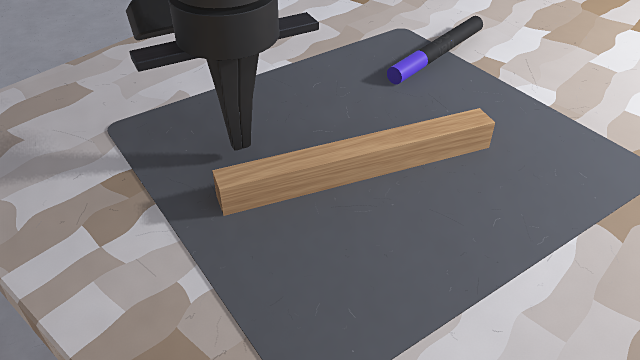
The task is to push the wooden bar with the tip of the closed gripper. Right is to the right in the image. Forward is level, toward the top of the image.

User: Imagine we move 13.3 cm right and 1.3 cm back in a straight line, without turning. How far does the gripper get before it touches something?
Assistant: About 6.7 cm
